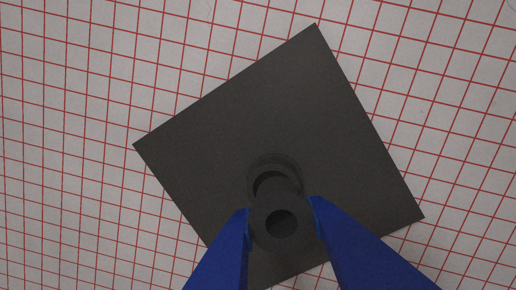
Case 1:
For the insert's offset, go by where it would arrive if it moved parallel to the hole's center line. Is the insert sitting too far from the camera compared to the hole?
No

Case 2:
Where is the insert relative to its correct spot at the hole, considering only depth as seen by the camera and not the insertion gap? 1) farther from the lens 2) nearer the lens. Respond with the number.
2

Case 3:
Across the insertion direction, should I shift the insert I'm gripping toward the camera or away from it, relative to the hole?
I should shift it away from the camera.

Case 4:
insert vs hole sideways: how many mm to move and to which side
2 mm, left

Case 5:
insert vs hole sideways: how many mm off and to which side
2 mm, right

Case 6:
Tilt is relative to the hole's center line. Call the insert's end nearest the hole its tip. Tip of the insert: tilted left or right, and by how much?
Left by 7°

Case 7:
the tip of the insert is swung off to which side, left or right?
left
